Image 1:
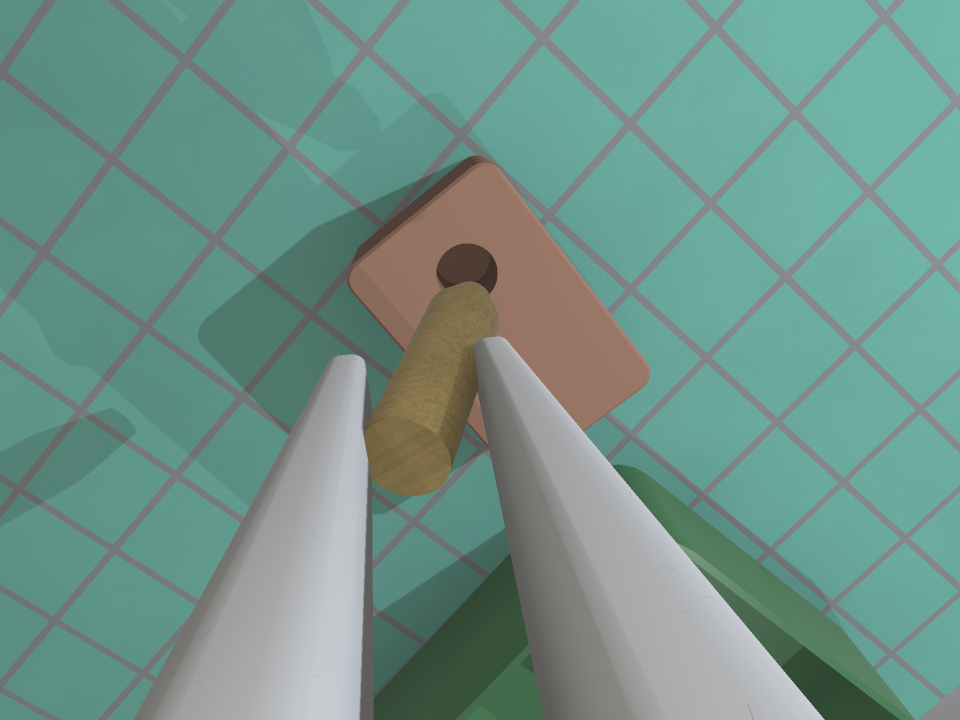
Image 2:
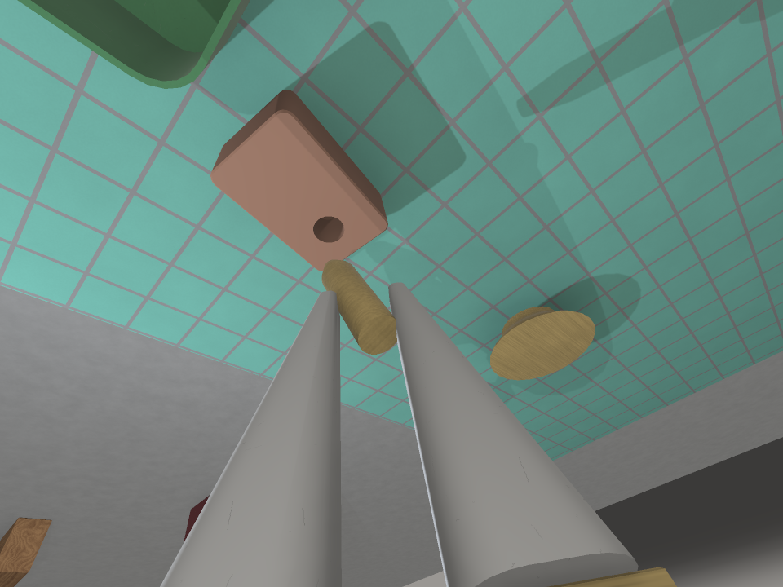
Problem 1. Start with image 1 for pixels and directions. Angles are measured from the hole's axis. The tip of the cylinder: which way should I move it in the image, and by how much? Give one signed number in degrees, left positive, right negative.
14°
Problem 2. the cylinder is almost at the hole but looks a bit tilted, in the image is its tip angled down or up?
its tip is angled up.
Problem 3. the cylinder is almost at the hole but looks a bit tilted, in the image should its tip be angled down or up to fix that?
its tip should be angled down.
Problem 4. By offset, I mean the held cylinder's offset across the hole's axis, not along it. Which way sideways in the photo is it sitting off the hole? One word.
left
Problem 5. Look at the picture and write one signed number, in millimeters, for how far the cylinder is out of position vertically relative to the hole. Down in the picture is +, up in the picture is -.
-0.8 mm
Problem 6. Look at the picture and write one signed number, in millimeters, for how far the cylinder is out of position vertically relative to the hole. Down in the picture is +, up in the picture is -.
-0.8 mm
